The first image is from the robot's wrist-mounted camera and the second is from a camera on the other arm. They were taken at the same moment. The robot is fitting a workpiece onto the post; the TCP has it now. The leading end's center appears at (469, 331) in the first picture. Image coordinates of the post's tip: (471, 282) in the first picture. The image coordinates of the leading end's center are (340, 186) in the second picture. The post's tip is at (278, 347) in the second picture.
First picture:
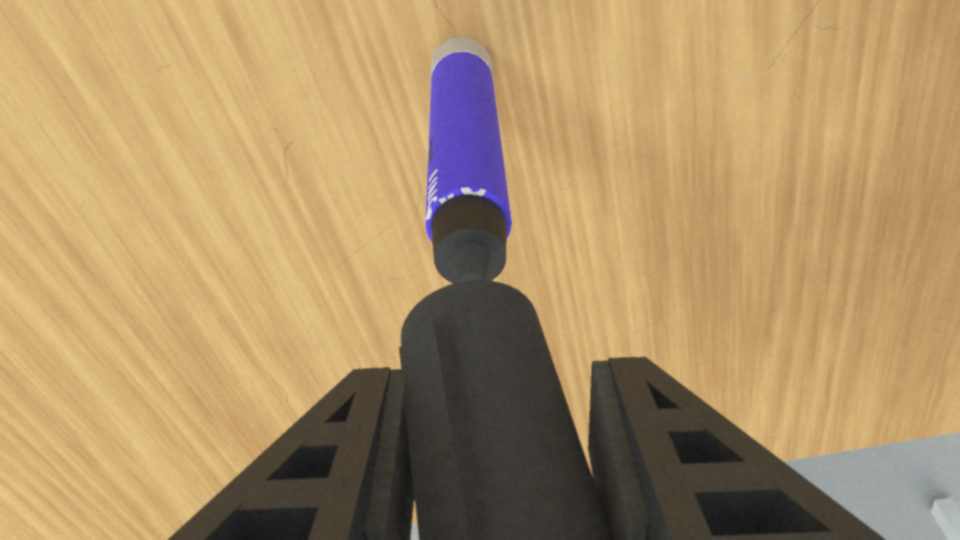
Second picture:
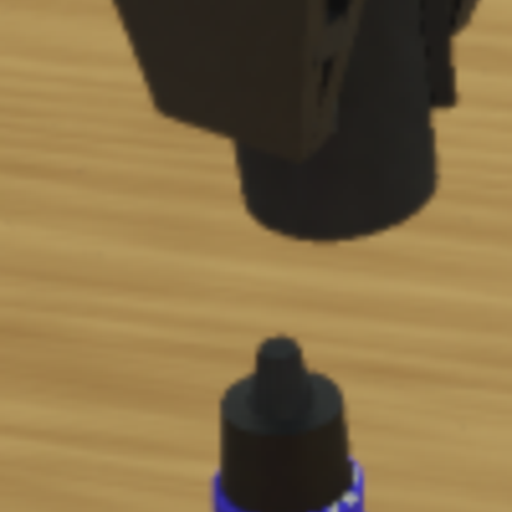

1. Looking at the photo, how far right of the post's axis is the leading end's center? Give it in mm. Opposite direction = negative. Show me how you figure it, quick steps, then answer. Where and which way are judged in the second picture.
Leading end at (340, 186), post at (278, 347)
Gap along the axis ≈ 20.8 mm
Pushed straight on, it lands at (348, 362)
Its miss has a component of 69.1 px right
Scale that way ≈ 9.49 px/mm
Offset = 69.1 / 9.49 = 7.3 mm
Final answer: 7.3
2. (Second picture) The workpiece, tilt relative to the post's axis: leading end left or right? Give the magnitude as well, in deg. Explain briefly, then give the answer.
Leading end at (340, 186)
10 mm back along its center line: (328, 101)
If it were straight, that would be at (336, 95)
The difference has a component of 8.4 px left
At about 10.28 px/mm, that's 8.4 / 10.28 = 0.8 mm
Its back end leans asin(0.8 / 10) = 5° that way, so its leading end points right
Final answer: right, 5°
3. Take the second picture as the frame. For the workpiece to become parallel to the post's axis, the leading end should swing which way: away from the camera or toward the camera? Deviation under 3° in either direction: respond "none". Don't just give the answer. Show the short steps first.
If it were straight, the workpiece would be seen about 62° from end-on
It's seen about 57° from end-on
Its back end leans 62 - 57 = 5° toward the camera, so its leading end points away from the camera
Final answer: toward
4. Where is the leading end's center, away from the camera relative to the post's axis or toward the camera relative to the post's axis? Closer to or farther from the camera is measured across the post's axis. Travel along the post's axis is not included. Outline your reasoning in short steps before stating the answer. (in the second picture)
The second picture: leading end at (340, 186), post at (278, 347)
The first picture: leading end at (469, 331), post at (471, 282)
Let g be the gap along the axis, d the offset away from the second picture's camera, and s the offset to the right in the second picture
s ≈ 7.3 mm
In the second picture it looks 15.6 mm out along the axis: 0.85 g + 0.53 d - 0.01 s = 15.6
In the first picture it looks -0.5 mm across the axis (right is positive): -0.85 d - 0.52 s = -0.5
Solving: g = 20.9 mm, d = -3.9 mm
Final answer: toward
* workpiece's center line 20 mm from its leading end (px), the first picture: (495, 448)
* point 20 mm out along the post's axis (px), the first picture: (475, 367)
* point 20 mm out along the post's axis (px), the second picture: (268, 180)
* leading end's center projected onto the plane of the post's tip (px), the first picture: (466, 244)
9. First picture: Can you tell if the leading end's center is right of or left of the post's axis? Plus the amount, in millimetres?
left, 0.6 mm
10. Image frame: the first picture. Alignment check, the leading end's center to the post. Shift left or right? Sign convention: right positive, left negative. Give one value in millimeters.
0.6
